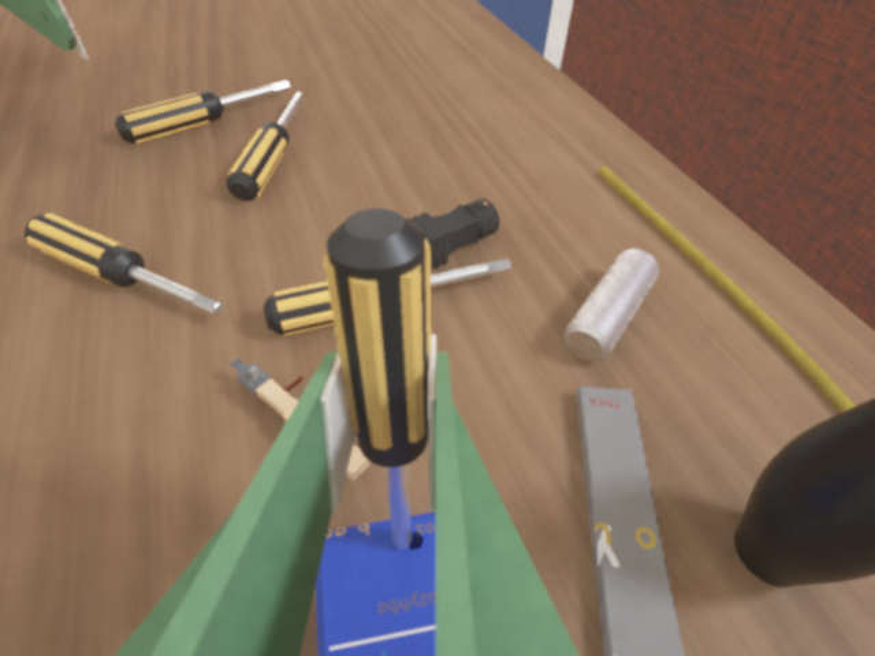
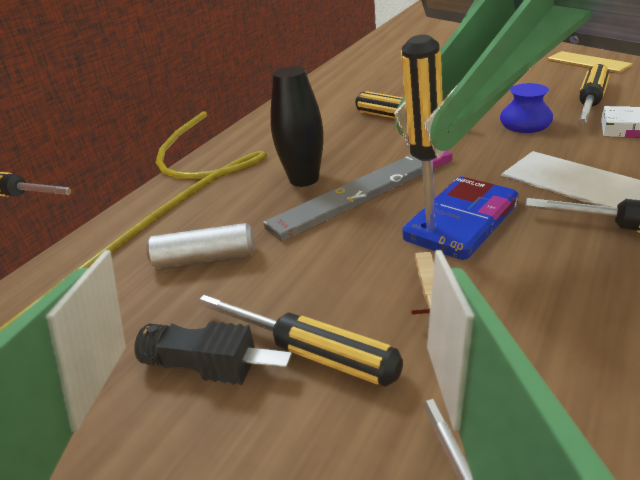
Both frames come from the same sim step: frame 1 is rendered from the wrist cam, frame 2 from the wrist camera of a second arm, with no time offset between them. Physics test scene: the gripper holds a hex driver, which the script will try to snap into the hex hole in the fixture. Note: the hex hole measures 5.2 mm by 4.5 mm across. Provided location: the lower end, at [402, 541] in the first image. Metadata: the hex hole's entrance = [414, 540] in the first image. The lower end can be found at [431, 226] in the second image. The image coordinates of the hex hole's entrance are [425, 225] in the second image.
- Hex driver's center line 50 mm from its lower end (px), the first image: [392, 422]
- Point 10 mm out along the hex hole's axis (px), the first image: [414, 525]
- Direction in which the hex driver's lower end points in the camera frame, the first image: [0.00, 0.75, 0.66]
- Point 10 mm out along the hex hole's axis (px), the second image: [425, 208]
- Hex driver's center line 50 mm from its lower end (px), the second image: [425, 141]
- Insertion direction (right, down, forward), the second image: [0.11, 0.82, 0.57]
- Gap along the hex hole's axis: 0 mm
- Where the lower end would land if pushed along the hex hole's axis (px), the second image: [431, 227]
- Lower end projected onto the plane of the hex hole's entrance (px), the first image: [402, 542]
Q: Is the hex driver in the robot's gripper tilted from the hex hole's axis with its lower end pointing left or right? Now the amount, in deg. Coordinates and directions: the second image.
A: Right, 2.9°
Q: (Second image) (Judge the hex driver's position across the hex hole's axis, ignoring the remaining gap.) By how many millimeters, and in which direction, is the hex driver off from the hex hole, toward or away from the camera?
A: 2 mm toward the camera
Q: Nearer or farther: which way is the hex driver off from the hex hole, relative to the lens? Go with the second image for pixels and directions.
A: Nearer
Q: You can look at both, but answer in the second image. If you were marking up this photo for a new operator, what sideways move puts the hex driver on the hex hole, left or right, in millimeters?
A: Left, 3 mm
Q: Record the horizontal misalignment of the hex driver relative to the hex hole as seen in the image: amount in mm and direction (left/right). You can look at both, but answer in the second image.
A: 3 mm right
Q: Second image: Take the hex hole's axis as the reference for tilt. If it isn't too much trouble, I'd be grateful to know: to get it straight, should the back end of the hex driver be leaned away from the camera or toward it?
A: Away
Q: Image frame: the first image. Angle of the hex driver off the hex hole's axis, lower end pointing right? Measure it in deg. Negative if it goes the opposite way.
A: 1.3
